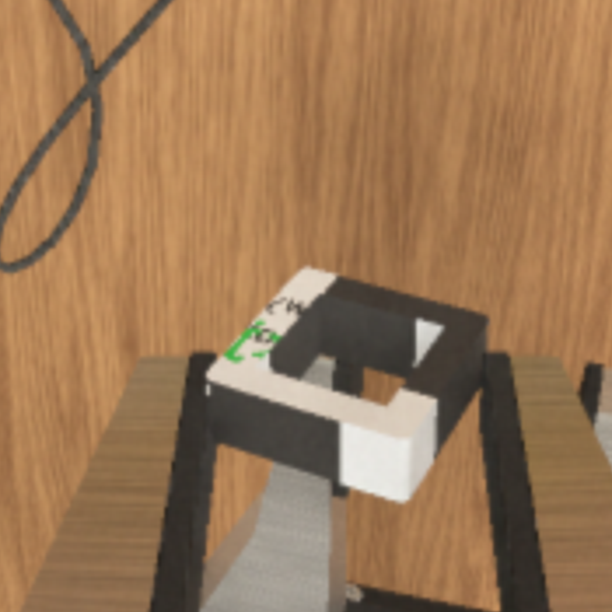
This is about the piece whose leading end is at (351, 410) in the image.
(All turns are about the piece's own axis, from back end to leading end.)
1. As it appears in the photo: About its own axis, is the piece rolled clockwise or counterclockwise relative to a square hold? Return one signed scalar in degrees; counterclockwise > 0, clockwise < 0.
-25
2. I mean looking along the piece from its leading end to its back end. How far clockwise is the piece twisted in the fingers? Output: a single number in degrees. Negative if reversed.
-25
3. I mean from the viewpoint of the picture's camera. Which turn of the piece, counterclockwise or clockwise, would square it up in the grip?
Counterclockwise
